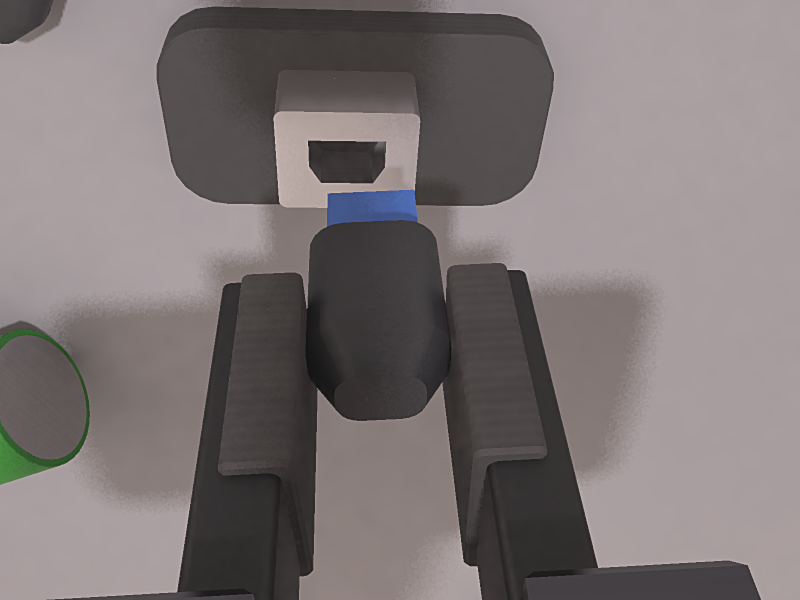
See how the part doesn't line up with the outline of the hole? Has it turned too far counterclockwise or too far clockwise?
counterclockwise
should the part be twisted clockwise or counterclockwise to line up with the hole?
clockwise
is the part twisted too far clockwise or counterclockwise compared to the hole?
counterclockwise
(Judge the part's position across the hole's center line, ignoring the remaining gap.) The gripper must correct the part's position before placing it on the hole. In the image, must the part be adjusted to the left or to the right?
To the left
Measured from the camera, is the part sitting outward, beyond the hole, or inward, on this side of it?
Inward
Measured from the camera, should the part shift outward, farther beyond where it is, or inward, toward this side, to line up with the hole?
Outward
